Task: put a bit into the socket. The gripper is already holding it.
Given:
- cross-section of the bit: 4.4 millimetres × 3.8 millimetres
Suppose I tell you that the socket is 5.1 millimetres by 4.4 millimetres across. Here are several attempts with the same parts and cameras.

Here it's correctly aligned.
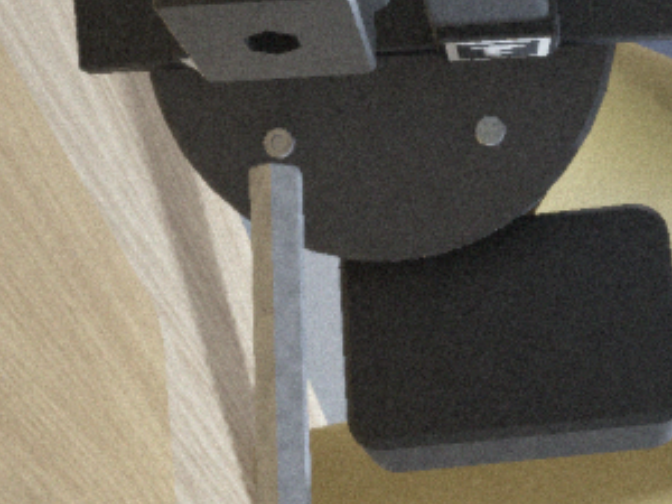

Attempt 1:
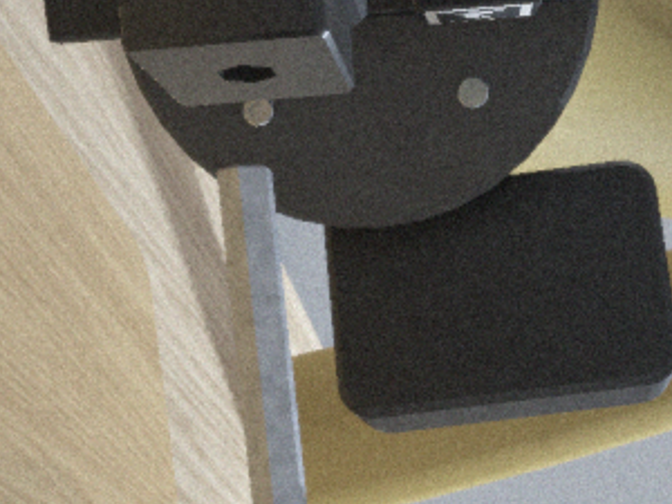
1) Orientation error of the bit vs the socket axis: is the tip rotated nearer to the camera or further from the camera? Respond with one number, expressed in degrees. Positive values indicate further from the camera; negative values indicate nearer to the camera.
-3
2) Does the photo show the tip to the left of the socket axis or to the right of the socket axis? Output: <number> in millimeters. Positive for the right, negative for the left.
-1
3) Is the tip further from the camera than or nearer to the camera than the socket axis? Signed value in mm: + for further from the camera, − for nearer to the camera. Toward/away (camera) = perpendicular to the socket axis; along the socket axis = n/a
-3
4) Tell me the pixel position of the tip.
x=243, y=168

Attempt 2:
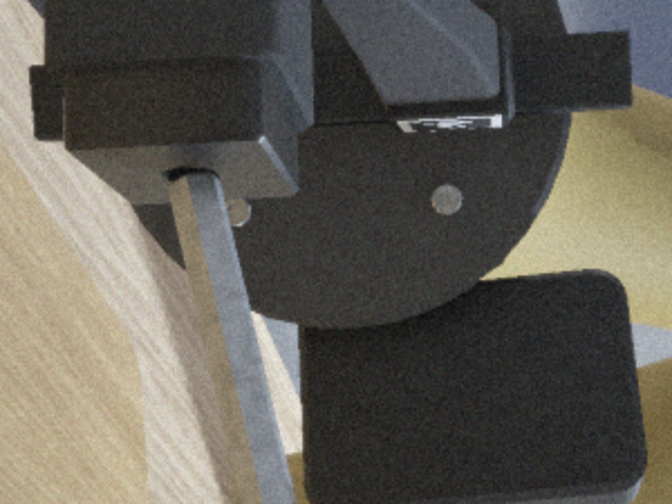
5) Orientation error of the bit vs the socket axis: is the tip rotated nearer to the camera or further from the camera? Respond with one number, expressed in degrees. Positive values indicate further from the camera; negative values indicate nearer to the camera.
3
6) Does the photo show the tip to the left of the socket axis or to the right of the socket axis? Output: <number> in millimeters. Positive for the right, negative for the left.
0
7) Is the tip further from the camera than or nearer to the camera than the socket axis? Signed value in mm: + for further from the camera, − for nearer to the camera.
-1
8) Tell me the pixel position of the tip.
x=193, y=181

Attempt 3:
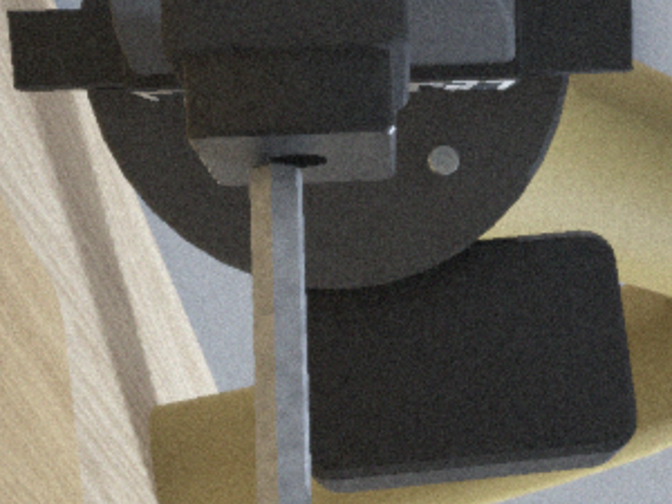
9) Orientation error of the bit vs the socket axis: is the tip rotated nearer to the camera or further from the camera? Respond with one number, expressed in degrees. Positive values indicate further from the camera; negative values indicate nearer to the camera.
4
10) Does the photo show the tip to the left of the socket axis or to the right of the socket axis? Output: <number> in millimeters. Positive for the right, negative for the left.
-2
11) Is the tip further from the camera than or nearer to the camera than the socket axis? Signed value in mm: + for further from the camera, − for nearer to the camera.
1
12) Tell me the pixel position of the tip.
x=275, y=168

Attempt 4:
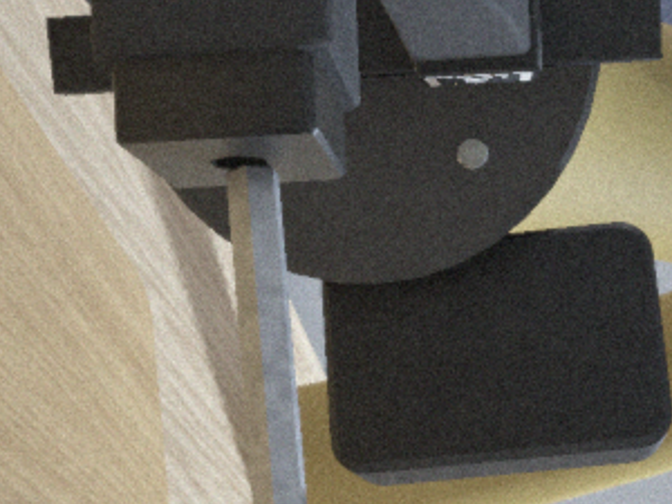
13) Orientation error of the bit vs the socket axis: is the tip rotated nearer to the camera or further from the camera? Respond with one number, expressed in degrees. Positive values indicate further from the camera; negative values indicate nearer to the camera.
5
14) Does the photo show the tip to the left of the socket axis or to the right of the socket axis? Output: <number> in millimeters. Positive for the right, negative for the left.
1
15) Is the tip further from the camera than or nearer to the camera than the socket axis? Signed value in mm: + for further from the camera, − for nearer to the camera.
0
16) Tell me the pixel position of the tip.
x=252, y=171

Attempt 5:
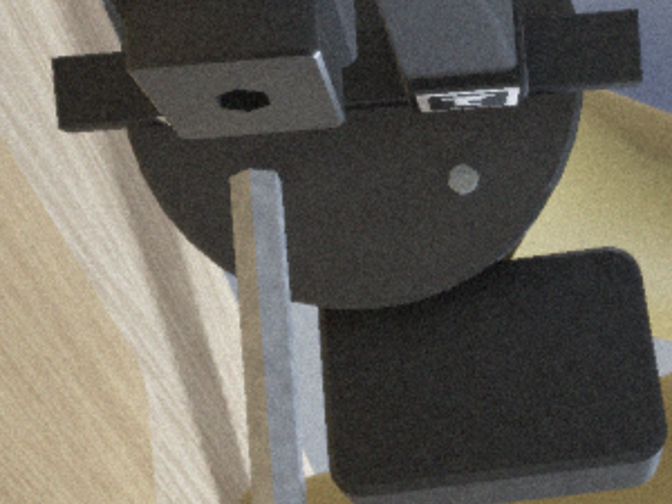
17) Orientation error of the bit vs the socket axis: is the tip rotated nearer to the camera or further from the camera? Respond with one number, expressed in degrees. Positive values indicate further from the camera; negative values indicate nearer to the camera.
3
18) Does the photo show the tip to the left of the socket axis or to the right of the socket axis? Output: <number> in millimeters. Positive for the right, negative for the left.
1
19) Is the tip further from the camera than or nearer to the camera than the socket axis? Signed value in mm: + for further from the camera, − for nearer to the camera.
-1
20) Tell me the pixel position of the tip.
x=255, y=176

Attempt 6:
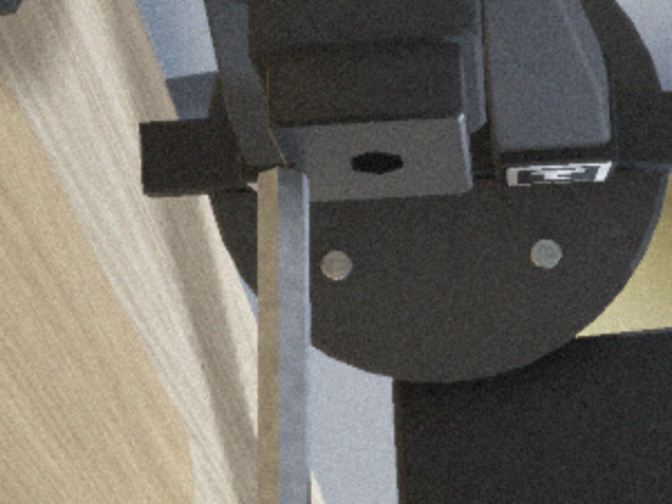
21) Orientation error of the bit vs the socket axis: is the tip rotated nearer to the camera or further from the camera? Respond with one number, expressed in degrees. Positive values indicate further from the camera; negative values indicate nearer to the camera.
0
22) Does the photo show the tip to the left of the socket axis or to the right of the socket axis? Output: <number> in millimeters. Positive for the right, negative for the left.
-8
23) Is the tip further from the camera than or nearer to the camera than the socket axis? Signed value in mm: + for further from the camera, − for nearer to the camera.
2
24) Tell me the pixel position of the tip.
x=283, y=175

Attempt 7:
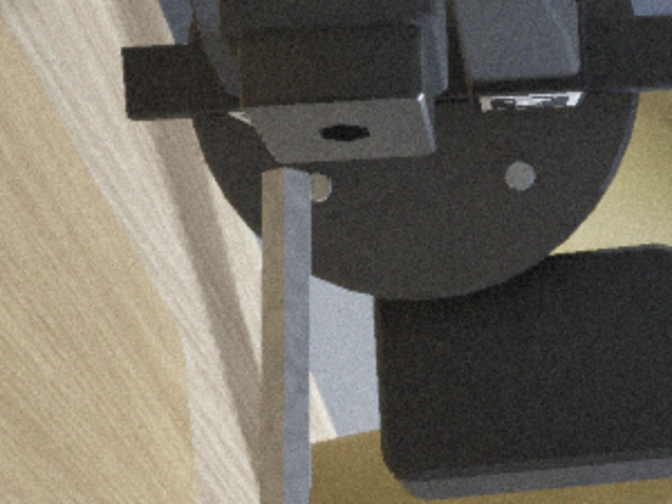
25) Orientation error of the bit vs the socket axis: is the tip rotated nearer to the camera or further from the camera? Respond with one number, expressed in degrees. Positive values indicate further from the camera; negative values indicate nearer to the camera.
6
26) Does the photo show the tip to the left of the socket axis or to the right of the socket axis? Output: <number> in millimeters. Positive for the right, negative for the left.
-5
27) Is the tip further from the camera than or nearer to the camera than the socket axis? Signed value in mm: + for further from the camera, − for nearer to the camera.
-5
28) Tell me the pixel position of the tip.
x=286, y=175
